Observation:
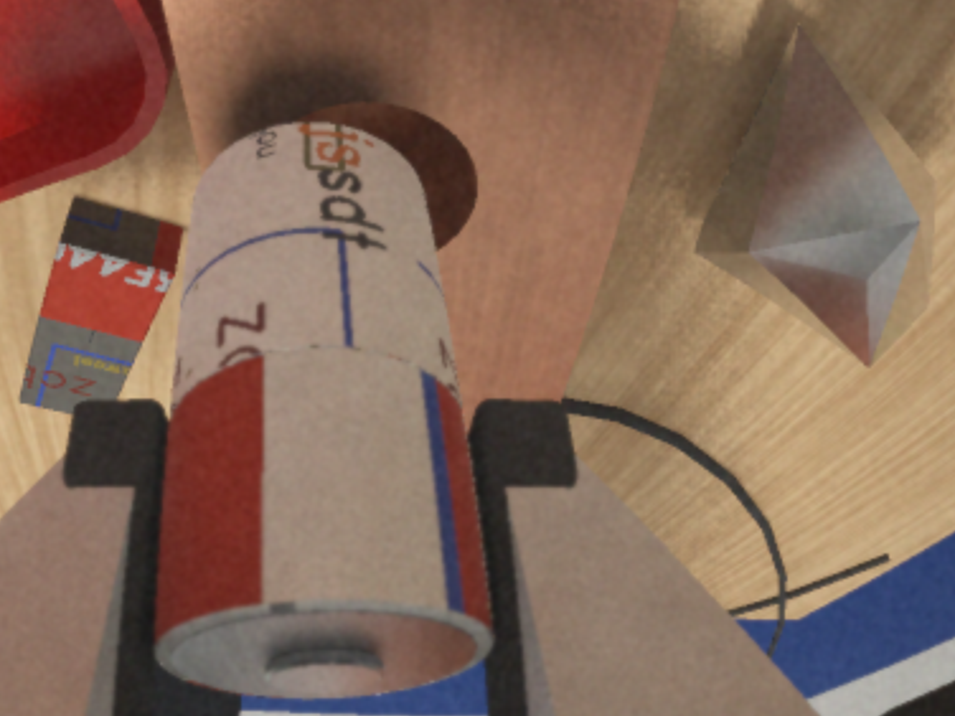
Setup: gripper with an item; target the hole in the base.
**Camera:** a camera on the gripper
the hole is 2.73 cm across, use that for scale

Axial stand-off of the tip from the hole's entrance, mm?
7.5 mm
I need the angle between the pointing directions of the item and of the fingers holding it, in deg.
2 degrees
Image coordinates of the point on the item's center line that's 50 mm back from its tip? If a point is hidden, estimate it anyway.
[324, 663]
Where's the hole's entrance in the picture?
[365, 194]
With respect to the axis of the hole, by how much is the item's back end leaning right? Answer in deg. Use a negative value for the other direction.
2
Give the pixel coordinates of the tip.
[309, 215]
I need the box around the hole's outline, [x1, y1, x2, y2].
[251, 102, 477, 270]
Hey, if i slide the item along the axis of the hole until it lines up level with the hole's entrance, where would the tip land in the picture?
[310, 174]
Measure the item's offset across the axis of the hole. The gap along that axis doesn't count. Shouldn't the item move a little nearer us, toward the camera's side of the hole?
No
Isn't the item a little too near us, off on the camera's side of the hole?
Yes
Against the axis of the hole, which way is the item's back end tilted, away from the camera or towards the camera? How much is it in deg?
towards, 1 degree
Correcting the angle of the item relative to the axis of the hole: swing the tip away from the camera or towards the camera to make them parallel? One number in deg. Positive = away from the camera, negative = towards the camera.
-1
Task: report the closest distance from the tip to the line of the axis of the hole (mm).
7.3 mm
